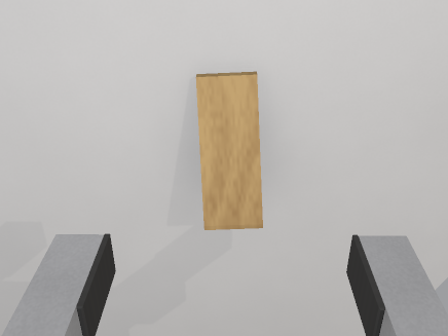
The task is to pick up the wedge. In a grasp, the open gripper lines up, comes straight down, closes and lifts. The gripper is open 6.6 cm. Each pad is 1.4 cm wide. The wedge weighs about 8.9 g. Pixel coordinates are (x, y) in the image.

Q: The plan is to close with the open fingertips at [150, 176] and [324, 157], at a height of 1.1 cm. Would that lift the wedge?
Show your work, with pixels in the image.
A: Way in: clear.
The fingers overlap it by 0.5 cm from their tips.
Width at the pads: 2.2 cm
Once gripped, the pads press on it about 5° from head-on.
Weight: about 8.9 g
Center of mass: [231, 162], 0.1 cm horizontally from the middle of where it's gripped
The pads can hold that.
Answer: Yes.
